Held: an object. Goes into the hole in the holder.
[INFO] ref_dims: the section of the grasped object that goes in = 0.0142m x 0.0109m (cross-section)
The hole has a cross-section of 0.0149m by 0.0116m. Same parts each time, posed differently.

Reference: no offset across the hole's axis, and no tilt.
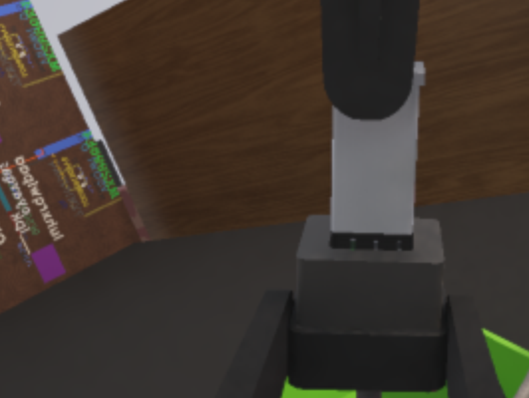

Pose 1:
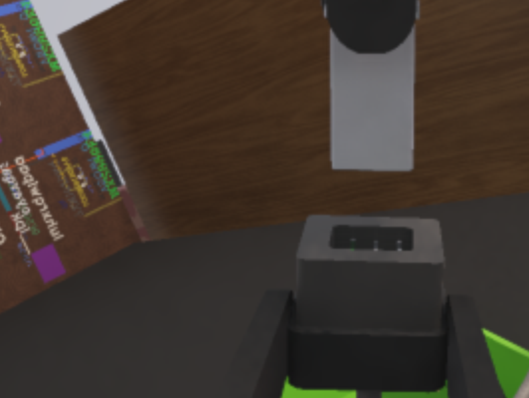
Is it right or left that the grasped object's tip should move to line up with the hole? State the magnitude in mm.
right, 0.3 mm

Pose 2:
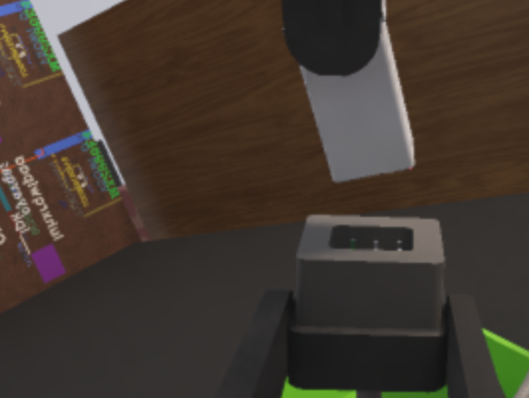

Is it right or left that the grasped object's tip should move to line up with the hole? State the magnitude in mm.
right, 0.1 mm

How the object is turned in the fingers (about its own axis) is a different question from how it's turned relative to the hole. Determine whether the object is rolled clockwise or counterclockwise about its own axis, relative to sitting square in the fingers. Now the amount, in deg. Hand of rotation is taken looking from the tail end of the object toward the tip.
counterclockwise, 2 degrees

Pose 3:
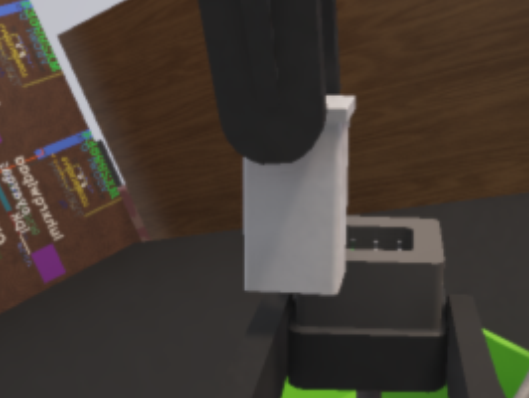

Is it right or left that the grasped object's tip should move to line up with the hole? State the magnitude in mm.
right, 12.4 mm

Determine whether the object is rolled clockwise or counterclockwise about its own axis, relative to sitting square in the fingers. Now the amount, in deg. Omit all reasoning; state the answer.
0 degrees

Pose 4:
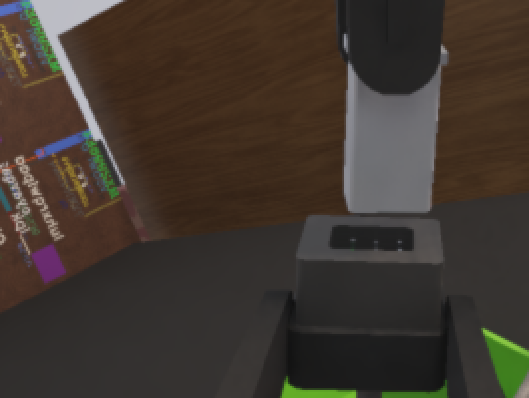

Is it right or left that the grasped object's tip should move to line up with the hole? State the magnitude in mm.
left, 2.2 mm

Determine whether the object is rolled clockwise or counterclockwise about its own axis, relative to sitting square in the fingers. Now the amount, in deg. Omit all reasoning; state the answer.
0 degrees
